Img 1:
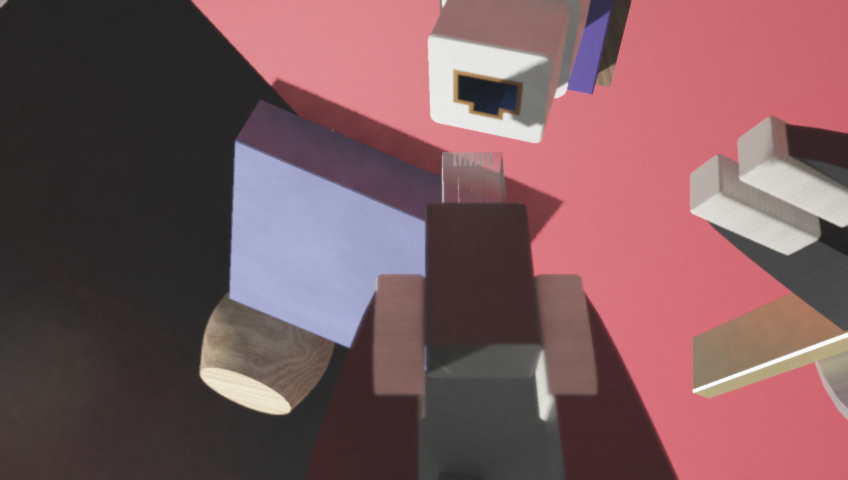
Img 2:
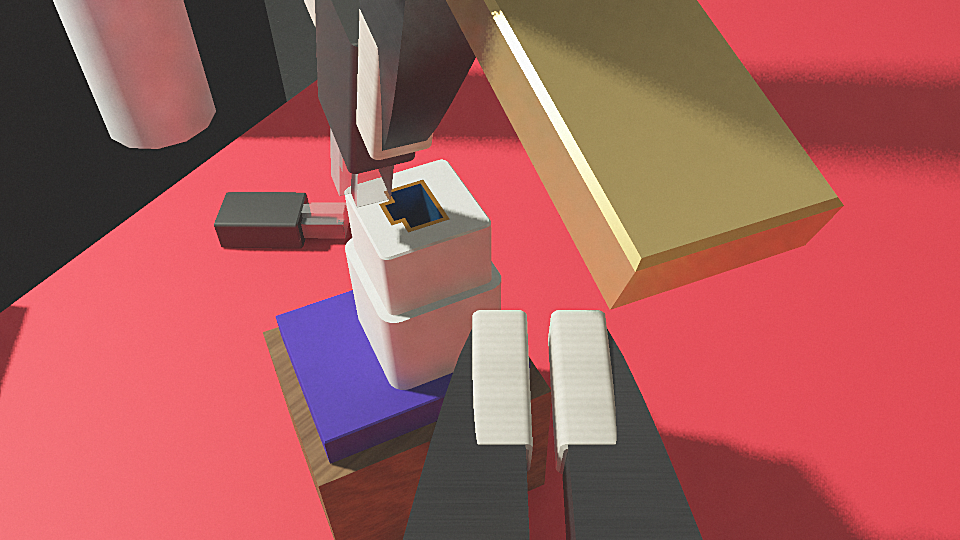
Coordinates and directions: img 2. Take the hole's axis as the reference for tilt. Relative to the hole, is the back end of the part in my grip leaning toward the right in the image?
Yes

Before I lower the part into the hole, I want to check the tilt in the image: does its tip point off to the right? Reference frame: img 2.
No

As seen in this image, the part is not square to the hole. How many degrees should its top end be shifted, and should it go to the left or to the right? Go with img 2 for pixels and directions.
7 degrees, to the left

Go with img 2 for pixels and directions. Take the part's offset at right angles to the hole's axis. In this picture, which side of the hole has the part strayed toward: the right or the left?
It has strayed toward the left.

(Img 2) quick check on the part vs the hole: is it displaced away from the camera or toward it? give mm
toward the camera, 2.6 mm

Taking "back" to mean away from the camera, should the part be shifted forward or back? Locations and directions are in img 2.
back

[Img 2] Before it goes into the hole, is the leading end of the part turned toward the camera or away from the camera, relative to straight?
away

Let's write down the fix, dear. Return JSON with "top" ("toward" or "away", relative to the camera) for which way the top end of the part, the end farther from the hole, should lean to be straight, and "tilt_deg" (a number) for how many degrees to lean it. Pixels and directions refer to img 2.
{"top": "away", "tilt_deg": 16}
